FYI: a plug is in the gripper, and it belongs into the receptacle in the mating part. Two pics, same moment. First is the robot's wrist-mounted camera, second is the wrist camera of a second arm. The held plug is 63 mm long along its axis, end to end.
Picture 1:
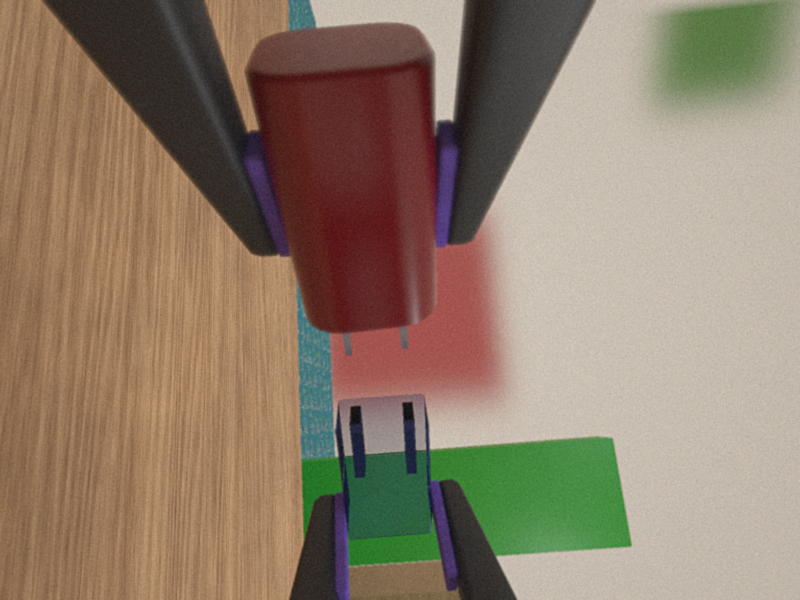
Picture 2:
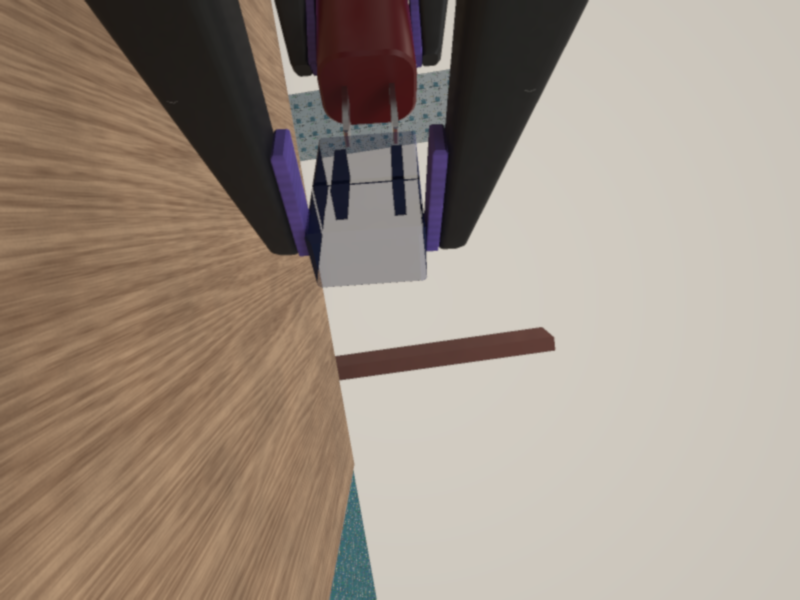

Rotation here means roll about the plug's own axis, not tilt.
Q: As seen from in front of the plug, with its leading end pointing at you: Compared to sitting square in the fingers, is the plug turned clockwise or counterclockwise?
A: Clockwise
